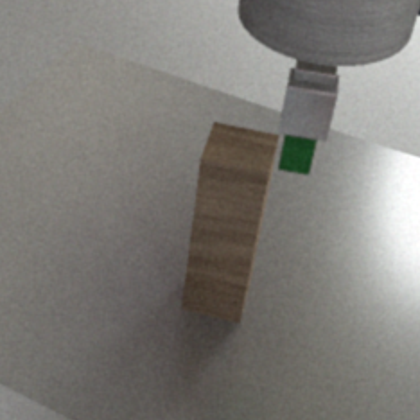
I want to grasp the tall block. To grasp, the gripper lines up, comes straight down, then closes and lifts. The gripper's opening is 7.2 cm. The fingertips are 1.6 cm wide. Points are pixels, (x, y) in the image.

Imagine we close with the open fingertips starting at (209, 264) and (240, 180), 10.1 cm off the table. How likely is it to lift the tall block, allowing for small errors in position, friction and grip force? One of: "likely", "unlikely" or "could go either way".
unlikely
